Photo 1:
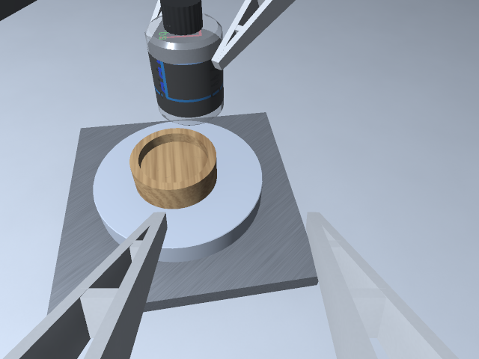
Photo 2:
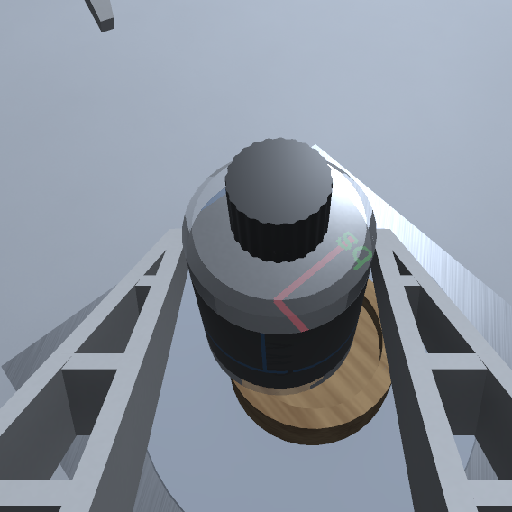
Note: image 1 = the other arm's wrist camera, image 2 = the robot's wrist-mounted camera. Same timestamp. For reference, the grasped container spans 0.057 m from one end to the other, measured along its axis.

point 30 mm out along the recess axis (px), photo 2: [315, 289]
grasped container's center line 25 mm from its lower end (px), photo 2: [280, 272]

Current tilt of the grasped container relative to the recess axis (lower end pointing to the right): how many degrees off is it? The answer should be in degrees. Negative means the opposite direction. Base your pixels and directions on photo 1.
0
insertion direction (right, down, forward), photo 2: [0.00, 0.62, 0.79]
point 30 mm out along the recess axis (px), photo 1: [167, 117]
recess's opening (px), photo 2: [311, 335]
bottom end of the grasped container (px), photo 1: [191, 106]
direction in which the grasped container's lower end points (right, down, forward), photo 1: [-0.03, 0.67, 0.74]
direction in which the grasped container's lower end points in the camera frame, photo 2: [-0.01, 0.61, 0.79]
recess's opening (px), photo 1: [173, 156]
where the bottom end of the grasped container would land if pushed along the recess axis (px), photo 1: [195, 151]
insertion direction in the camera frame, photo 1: [-0.03, 0.66, 0.75]
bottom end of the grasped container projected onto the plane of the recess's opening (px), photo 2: [282, 372]

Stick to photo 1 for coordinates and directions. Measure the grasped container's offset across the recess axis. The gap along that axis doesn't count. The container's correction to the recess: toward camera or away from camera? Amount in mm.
Toward camera, 1.9 mm.

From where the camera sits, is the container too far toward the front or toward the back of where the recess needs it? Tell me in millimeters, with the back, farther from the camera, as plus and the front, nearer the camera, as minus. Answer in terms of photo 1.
+1.9 mm

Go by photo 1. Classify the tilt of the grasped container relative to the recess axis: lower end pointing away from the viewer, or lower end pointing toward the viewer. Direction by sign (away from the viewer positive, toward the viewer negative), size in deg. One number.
0

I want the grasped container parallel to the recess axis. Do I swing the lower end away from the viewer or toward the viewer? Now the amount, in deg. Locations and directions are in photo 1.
0°

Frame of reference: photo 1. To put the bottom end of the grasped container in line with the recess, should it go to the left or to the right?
left
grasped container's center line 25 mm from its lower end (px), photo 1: [187, 65]
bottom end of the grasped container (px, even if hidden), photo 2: [280, 322]
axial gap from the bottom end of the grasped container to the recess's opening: 34.2 mm
